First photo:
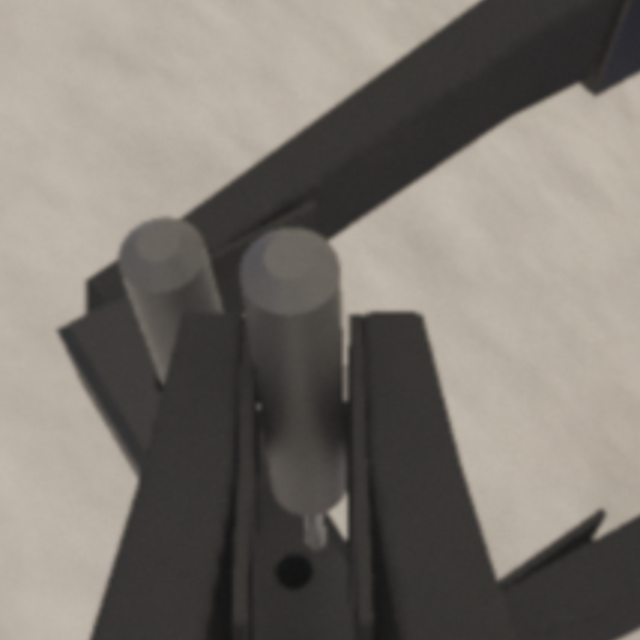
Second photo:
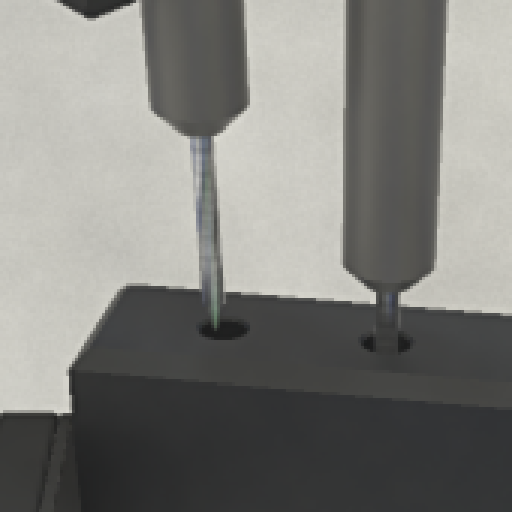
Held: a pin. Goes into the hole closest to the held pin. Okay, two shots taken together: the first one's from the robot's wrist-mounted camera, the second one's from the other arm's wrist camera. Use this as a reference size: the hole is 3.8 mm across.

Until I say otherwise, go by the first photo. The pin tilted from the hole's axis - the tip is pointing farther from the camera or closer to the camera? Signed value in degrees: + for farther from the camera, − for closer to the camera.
1
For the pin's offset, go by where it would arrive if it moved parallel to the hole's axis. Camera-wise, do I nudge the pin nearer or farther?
nearer
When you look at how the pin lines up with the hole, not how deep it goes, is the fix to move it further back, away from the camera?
No
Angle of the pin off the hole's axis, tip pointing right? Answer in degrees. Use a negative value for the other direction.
-3
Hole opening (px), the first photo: x=293, y=570
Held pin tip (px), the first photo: x=316, y=550
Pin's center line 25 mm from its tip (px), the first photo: x=307, y=451
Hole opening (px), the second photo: x=223, y=328
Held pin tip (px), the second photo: x=215, y=329
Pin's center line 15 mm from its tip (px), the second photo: x=202, y=150
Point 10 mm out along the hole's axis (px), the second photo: x=219, y=212
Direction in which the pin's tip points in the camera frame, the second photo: [0.00, 0.83, 0.56]
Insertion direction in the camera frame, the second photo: [-0.03, 0.85, 0.53]
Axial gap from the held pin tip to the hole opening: 1.4 mm
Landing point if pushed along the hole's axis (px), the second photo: x=216, y=345
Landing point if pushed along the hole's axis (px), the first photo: x=317, y=555
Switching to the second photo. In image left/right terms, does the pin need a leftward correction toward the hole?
No
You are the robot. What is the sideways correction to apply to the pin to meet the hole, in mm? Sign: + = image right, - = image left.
+0.6 mm
